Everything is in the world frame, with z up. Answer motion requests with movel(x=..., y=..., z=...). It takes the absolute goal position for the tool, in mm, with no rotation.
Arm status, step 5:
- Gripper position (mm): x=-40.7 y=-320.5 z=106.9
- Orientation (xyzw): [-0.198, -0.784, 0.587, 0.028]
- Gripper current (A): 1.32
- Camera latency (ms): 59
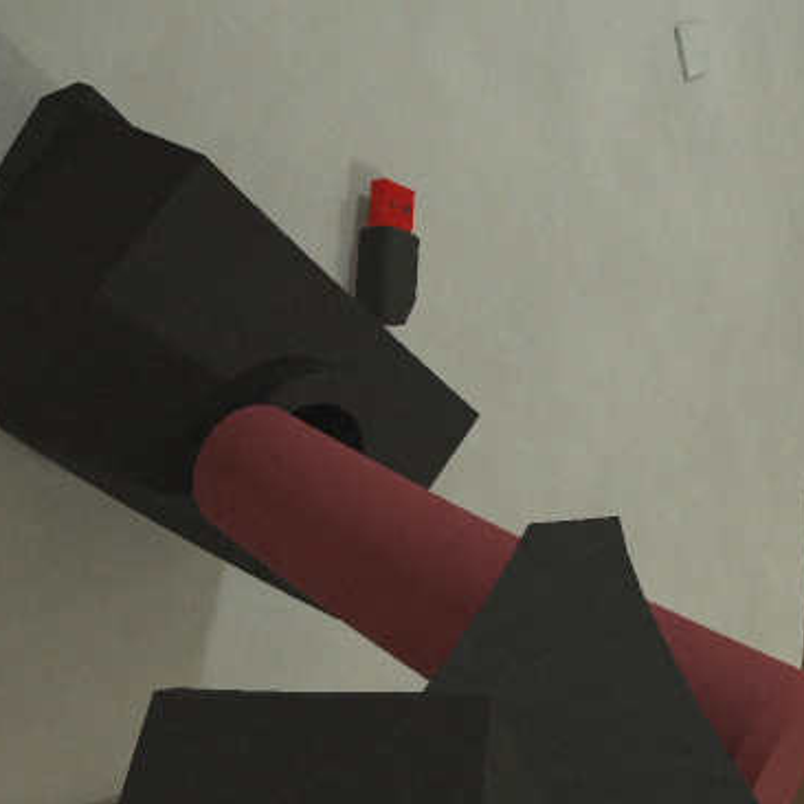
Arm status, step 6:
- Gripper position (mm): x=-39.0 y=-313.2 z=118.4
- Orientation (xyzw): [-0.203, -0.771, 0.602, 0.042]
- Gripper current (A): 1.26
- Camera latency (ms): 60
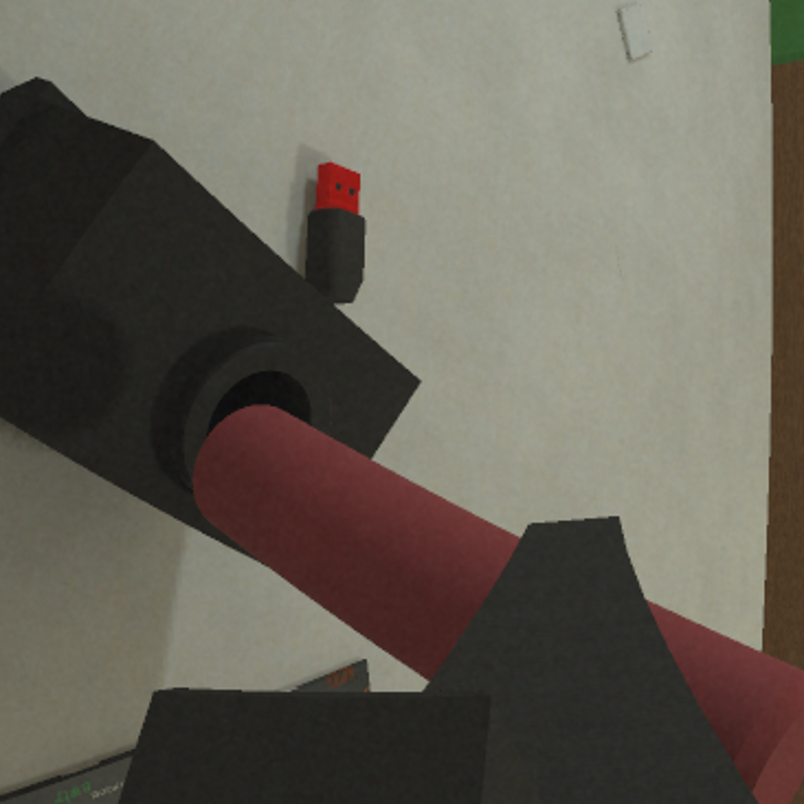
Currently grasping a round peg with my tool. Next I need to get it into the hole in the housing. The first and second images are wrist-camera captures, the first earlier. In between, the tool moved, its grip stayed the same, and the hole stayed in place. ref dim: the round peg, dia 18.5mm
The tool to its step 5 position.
movel(x=-40.7, y=-320.5, z=106.9)

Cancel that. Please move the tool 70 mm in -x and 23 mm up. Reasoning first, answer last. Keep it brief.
Now at x=-39.0 y=-313.2 z=118.4
Move by x=-70.0 y=0.0 z=23.0
x: -39.0 - 70.0 = -109.0
y: -313.2 + 0.0 = -313.2
z: 118.4 + 23.0 = 141.4
=> movel(x=-109.0, y=-313.2, z=141.4)
